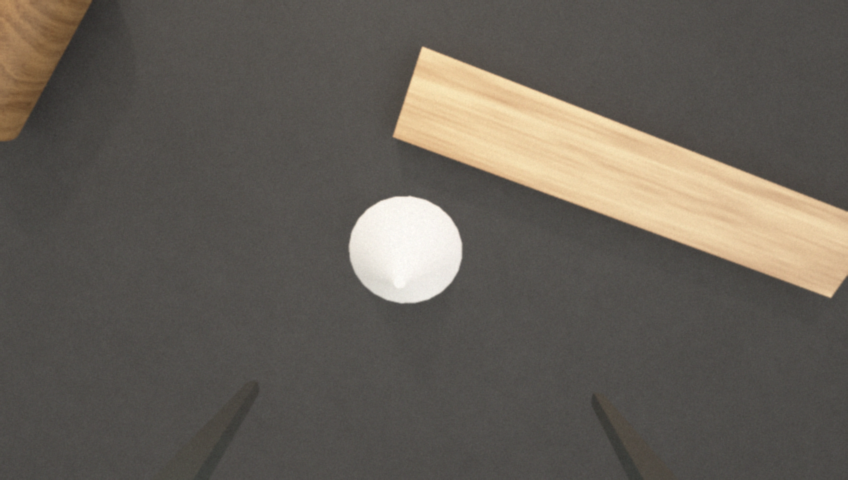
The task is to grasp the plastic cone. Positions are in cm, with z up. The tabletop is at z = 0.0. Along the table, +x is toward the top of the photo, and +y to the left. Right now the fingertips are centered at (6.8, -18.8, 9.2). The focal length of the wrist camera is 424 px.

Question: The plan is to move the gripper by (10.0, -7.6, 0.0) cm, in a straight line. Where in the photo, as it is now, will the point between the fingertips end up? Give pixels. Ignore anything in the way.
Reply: (738, 49)

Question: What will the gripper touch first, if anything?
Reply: Nothing
